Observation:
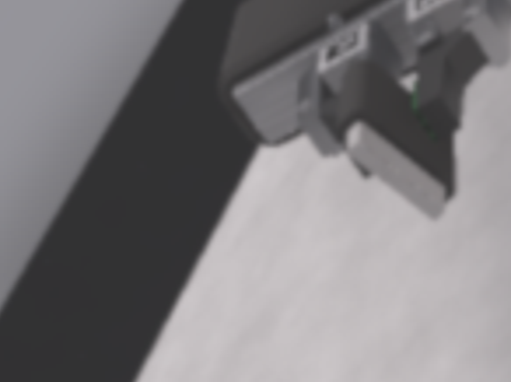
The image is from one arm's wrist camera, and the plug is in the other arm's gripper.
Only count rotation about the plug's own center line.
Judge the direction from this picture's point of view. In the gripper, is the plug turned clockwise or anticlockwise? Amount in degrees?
Anticlockwise, 17°

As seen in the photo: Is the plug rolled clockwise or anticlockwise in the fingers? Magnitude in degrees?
Anticlockwise, 17°
